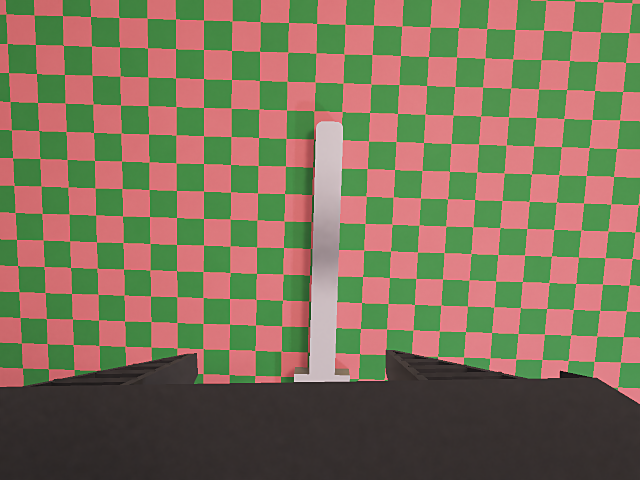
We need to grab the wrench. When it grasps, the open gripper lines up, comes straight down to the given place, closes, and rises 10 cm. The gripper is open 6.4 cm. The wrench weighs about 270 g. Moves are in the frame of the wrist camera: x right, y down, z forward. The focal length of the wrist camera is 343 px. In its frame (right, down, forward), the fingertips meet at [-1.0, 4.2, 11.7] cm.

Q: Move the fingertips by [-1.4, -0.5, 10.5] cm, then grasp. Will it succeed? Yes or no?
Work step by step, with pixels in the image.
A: Open fingertips: [233, 298] and [332, 296]
Their height above the table: 0.3 cm
Way in: a finger hits the wrench at [332, 304].
Answer: No
